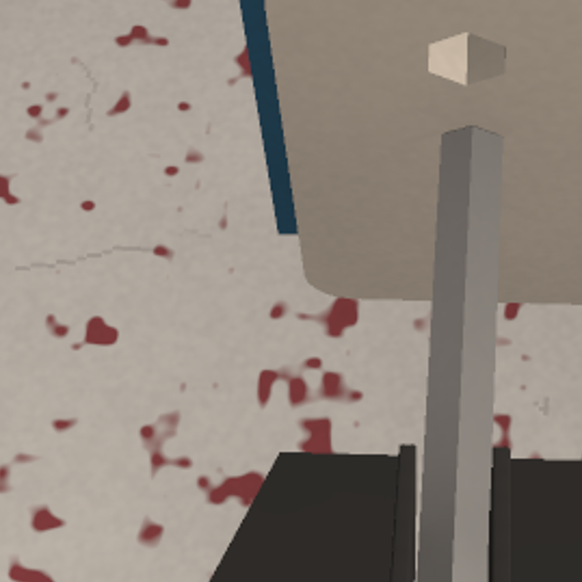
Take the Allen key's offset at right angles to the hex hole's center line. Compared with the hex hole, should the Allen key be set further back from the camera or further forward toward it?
Further forward

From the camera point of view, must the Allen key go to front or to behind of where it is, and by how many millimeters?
To front, 6 mm

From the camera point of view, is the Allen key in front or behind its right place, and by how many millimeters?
Behind, 6 mm

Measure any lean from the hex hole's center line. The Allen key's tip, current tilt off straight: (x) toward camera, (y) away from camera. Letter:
x

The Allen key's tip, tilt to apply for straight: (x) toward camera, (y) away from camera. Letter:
y

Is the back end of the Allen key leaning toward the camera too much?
No
